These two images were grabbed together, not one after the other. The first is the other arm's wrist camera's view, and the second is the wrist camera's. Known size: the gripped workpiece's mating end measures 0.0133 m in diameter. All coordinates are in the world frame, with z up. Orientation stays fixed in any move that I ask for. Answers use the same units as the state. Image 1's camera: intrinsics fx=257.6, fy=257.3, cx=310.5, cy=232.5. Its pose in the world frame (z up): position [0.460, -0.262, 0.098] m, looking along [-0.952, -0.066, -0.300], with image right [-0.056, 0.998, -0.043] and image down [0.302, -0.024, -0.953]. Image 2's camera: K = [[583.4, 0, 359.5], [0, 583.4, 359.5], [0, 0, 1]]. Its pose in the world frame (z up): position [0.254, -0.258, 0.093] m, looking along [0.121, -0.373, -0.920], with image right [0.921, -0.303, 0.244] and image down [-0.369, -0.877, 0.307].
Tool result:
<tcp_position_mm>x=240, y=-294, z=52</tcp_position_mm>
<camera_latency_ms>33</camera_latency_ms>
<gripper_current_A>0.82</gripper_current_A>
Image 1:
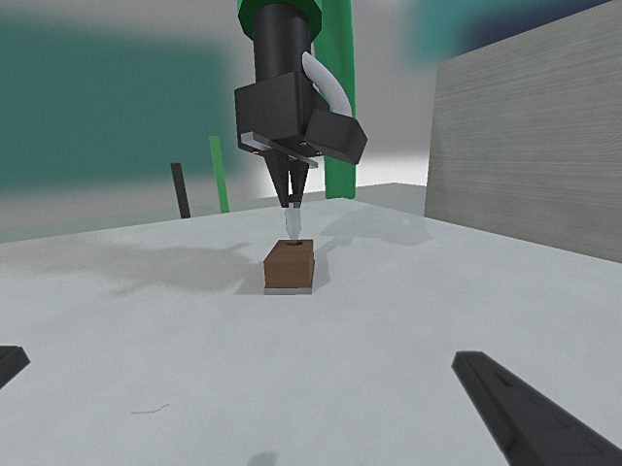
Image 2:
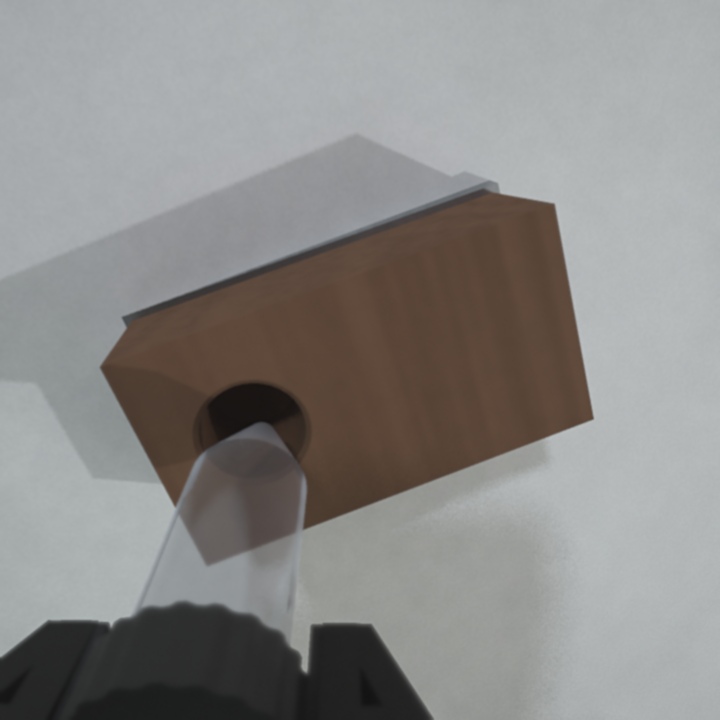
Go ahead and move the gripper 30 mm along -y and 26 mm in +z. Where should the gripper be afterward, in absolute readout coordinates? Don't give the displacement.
x=240, y=-324, z=78
